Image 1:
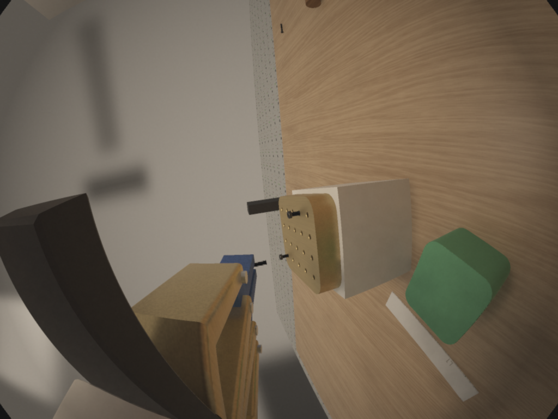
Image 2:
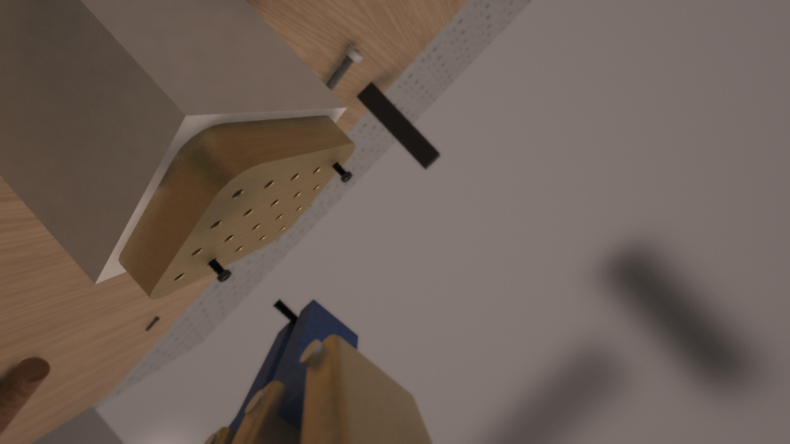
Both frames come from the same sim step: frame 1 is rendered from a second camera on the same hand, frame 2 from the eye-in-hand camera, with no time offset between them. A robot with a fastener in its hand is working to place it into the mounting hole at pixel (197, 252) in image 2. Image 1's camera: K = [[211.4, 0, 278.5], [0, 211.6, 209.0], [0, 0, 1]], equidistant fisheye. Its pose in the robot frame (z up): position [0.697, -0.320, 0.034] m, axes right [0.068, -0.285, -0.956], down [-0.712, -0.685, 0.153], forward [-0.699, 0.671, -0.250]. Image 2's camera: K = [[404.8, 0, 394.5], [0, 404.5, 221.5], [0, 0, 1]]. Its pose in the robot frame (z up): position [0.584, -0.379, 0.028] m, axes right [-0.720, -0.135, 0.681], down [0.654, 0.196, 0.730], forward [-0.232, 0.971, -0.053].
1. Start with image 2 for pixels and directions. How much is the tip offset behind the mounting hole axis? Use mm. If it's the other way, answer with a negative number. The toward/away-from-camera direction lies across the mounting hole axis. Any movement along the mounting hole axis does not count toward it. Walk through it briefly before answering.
Image 2: tip at (276, 302), mounting hole at (197, 252)
Image 1: tip at (266, 262), mounting hole at (309, 236)
Let g be the gap along the axis, d the offset away from image 2's camera, and s the offset to the right in image 2
s ≈ 6.8 mm
In image 2 it looks 23.6 mm out along the axis: 0.96 g + 0.3 d - 0.01 s = 23.6
In image 1 it looks 9.1 mm across the axis (down is positive): -0.89 d + 0.45 s = 9.1
Solving: g = 26.8 mm, d = -6.8 mm
Final answer: -6.8

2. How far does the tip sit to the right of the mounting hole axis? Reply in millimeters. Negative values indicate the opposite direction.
6.8
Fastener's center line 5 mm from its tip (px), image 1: (257, 264)
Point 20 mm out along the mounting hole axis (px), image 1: (276, 243)
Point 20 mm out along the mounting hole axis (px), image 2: (242, 303)
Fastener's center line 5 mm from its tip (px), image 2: (289, 314)
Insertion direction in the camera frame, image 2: [-0.68, -0.73, 0.05]
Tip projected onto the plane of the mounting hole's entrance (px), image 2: (212, 231)
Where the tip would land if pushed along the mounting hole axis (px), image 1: (310, 252)

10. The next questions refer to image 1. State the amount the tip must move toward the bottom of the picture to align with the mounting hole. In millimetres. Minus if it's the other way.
-9.0
